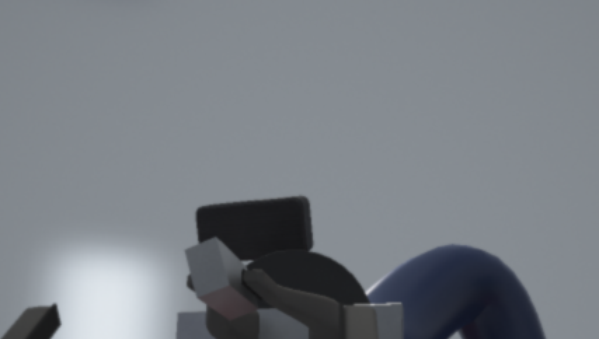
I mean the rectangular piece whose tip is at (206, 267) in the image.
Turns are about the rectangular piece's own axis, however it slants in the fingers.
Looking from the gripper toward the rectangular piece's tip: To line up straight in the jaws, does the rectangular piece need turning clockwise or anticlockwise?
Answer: anticlockwise
